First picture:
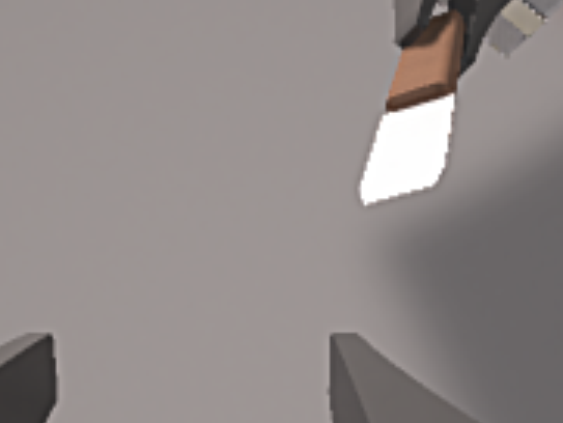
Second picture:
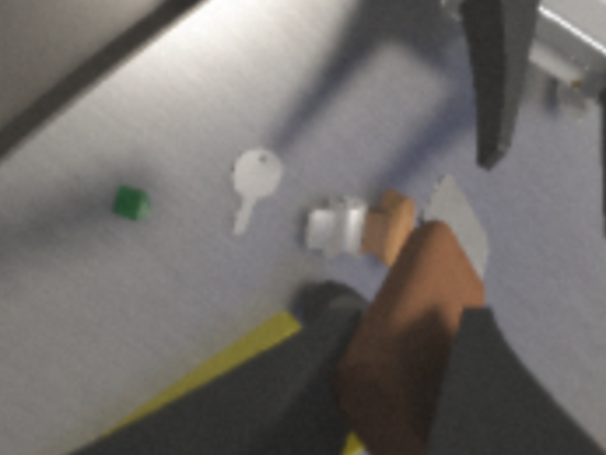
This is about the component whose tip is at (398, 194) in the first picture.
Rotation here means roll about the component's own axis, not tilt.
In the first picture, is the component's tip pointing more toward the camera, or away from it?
Toward

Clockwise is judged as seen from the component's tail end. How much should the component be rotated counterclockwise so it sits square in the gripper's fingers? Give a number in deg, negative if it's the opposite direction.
-29

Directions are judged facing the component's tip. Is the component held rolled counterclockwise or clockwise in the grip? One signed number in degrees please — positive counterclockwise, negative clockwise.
-29

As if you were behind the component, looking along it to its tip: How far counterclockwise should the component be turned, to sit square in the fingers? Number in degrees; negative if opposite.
-29

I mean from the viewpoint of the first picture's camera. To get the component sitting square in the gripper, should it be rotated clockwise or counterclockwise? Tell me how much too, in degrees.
Counterclockwise, 29 degrees
